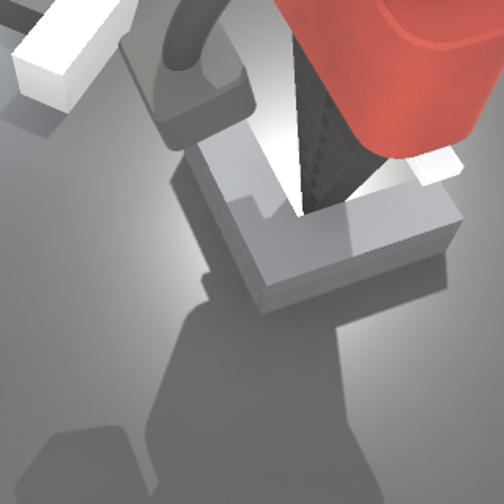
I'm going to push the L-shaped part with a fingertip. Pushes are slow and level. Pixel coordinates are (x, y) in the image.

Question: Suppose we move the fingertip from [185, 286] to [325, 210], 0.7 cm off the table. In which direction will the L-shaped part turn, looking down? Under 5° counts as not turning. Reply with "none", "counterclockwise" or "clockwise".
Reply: none
